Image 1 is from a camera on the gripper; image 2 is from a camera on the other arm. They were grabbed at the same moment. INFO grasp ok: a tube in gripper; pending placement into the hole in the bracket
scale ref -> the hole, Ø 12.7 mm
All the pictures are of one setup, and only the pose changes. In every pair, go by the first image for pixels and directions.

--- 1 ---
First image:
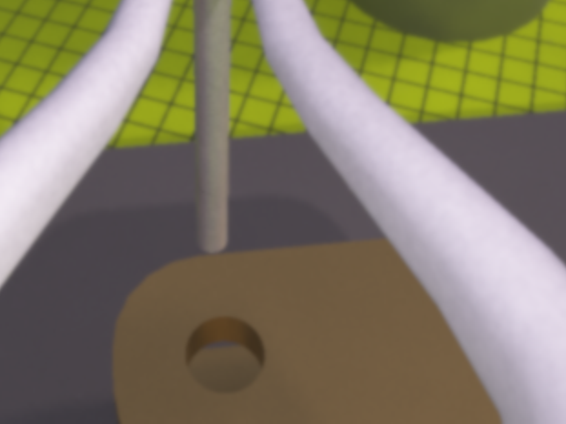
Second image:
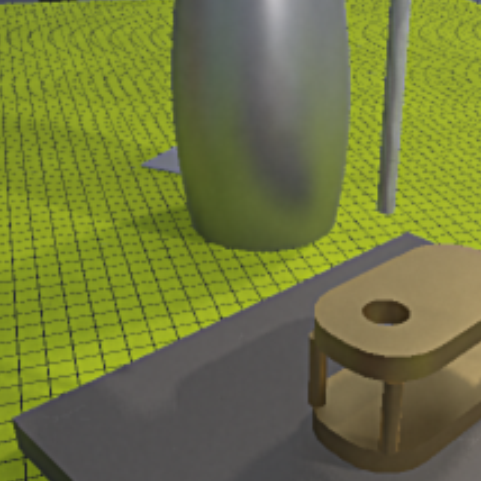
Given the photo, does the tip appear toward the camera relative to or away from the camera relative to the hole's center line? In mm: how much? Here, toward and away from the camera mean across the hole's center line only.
away, 1 mm
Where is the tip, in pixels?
(211, 239)

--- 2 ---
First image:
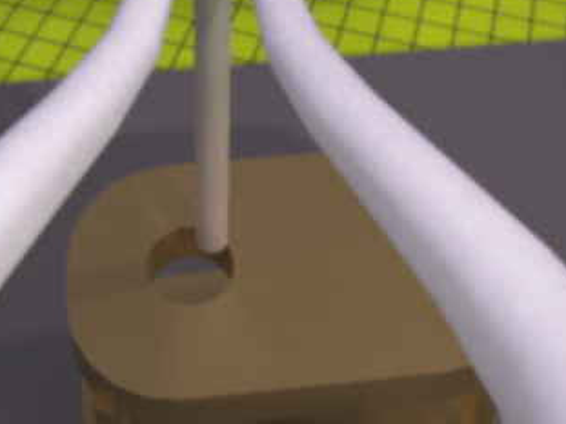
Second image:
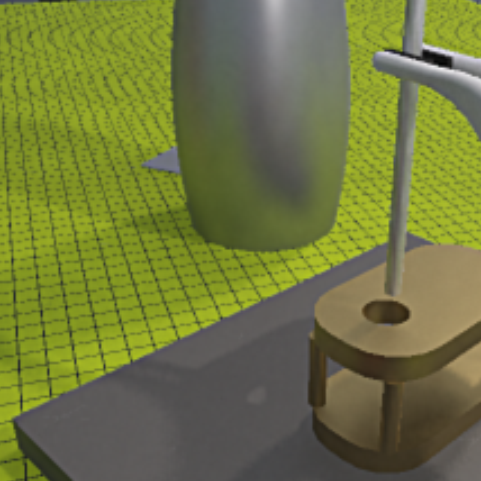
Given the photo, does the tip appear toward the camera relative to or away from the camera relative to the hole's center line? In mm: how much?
away, 1 mm
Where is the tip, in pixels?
(211, 239)

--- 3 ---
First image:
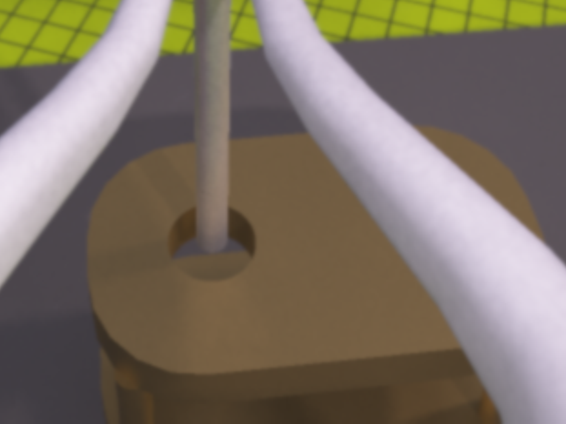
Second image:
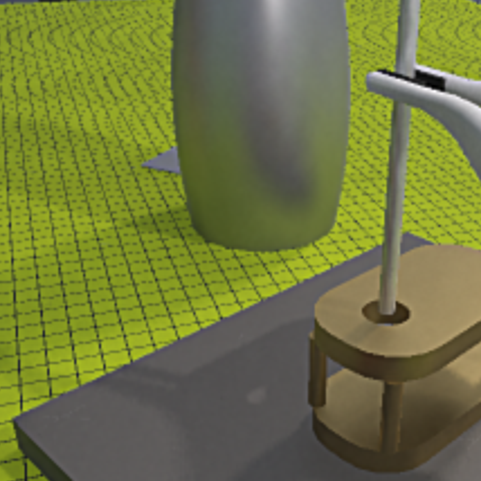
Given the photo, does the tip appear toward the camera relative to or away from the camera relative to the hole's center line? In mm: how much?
0 mm
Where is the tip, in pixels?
(211, 239)

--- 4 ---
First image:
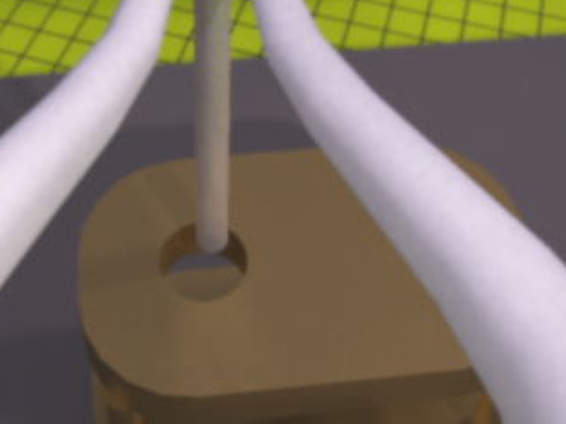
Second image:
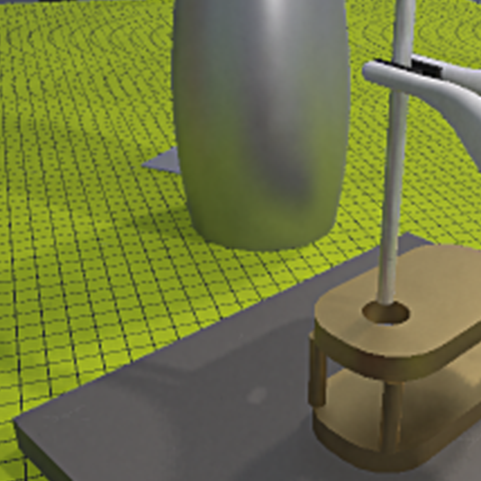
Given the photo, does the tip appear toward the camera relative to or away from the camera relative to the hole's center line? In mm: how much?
away, 2 mm
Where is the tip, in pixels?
(211, 239)

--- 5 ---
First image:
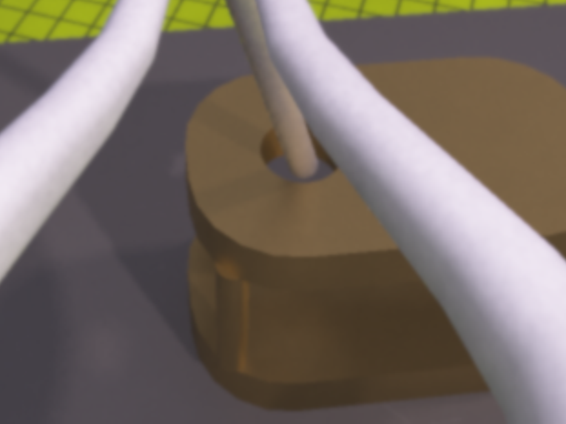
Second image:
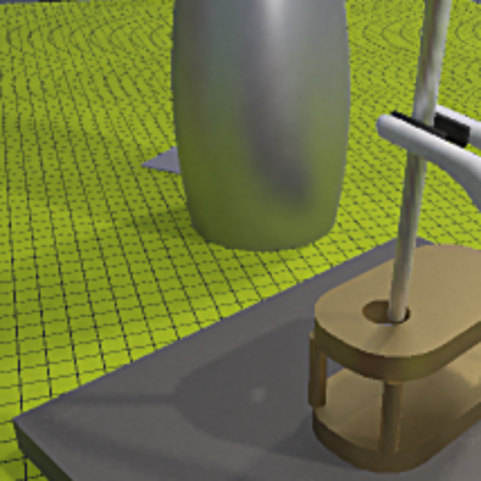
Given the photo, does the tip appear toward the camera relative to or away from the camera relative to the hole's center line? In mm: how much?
toward, 4 mm
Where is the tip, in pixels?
(303, 164)
